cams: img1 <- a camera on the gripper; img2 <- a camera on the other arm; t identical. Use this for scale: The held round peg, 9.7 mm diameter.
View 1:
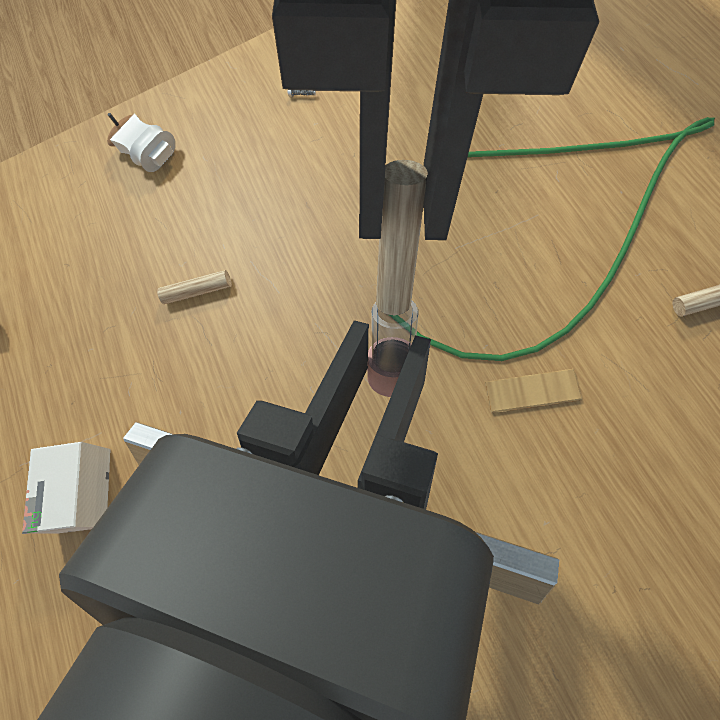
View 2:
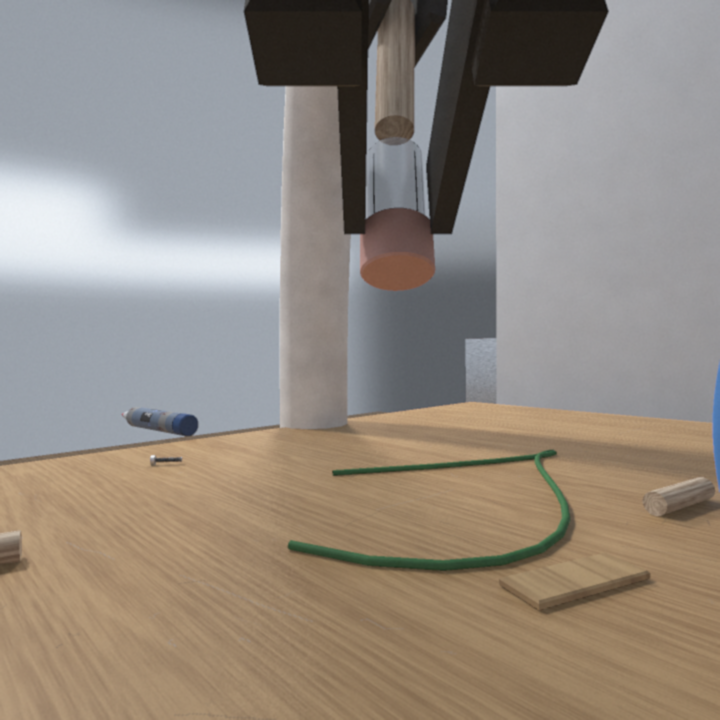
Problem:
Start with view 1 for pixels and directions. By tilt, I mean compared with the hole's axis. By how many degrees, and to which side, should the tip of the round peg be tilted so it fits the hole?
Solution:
2° to the right
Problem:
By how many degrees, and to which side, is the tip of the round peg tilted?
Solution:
2° to the left
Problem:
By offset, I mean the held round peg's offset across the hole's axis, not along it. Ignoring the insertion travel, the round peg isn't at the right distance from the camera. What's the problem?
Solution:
It's too close to the camera.
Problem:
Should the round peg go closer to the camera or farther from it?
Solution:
Farther
